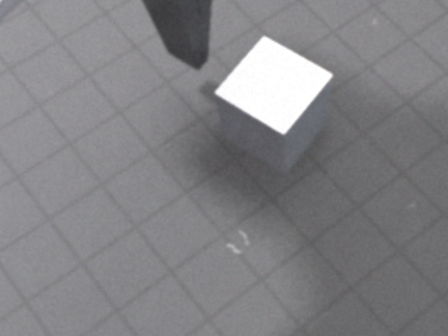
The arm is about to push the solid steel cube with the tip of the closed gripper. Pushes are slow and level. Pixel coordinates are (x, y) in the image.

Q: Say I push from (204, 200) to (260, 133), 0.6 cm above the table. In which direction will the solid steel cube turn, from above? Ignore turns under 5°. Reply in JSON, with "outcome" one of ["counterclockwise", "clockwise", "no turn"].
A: {"outcome": "no turn"}
